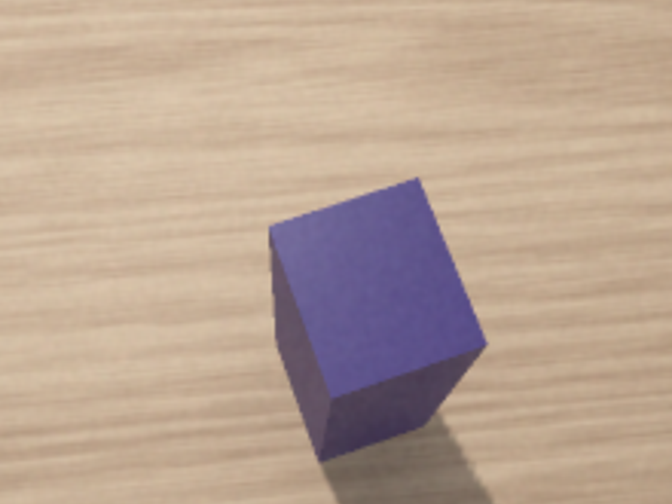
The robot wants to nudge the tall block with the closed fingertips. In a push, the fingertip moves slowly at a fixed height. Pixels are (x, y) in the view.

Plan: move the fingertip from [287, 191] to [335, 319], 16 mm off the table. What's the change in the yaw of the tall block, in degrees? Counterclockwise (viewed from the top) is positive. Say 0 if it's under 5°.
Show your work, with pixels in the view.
In the view, it goes mostly down.
The center of mass is at [360, 344]. Projected to the push's height, it's at [353, 368].
The push's line passes through the center of mass.
Pushing down, through the center of mass, slides it with almost no turn.
Answer: 0
